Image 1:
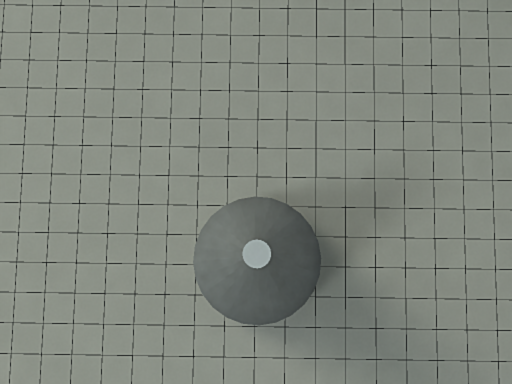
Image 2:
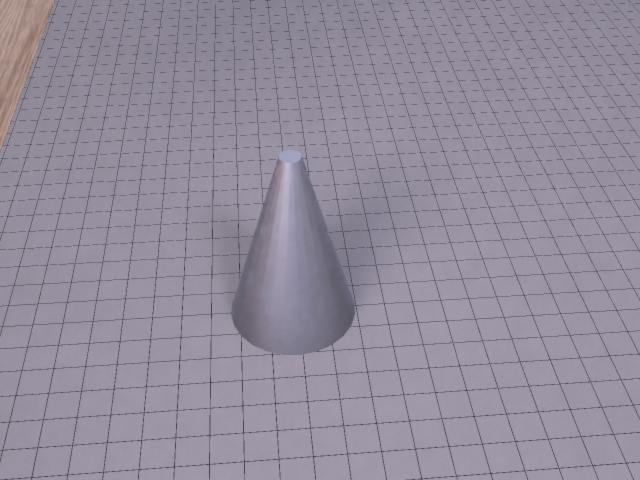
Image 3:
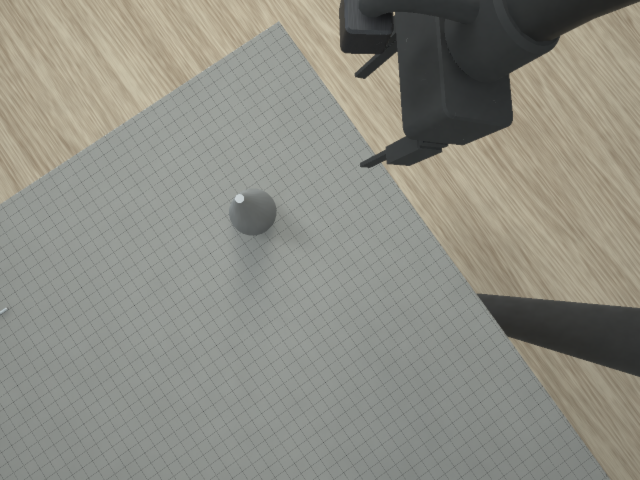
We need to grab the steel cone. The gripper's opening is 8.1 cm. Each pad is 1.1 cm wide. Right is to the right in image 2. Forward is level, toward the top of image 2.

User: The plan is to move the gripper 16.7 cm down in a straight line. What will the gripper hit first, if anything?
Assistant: The table
